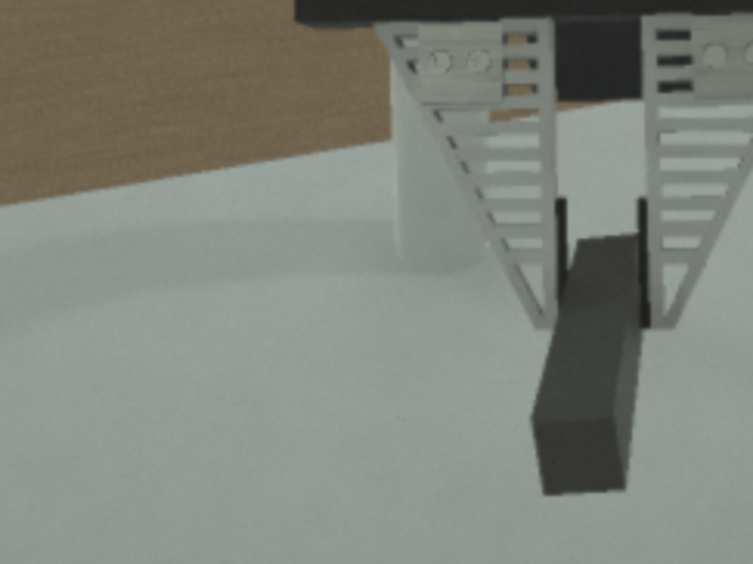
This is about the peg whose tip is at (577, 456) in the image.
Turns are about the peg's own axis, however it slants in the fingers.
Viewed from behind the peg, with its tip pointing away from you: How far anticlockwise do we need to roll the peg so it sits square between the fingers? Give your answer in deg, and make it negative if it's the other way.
+6
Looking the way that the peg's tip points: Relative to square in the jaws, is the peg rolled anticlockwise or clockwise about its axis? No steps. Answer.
clockwise
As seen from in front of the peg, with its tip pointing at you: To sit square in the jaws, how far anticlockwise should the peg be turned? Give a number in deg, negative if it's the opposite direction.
-6
